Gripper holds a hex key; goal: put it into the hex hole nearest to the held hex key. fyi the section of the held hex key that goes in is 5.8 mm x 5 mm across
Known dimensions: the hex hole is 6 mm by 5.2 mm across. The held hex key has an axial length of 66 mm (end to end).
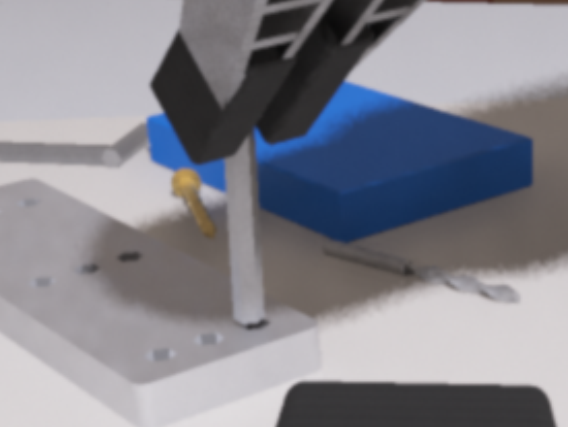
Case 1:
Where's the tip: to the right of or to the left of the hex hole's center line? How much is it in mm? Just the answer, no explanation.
Left, 1 mm

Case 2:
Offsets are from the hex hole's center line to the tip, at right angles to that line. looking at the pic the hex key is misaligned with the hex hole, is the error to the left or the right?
to the left

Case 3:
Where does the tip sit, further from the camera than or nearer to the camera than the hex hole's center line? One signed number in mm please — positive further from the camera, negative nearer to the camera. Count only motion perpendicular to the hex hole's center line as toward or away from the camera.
0

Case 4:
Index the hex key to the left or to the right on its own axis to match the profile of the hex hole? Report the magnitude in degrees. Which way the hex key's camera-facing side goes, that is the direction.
Hard to tell from this view: somewhere between 17 deg left and 15 deg right. A closer look or another angle would help.
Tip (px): [249, 319]
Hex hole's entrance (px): [254, 323]
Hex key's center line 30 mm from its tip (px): [240, 166]
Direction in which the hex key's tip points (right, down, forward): [0.00, 0.87, 0.49]
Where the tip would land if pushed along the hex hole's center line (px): [249, 325]
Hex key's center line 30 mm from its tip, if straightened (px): [233, 167]
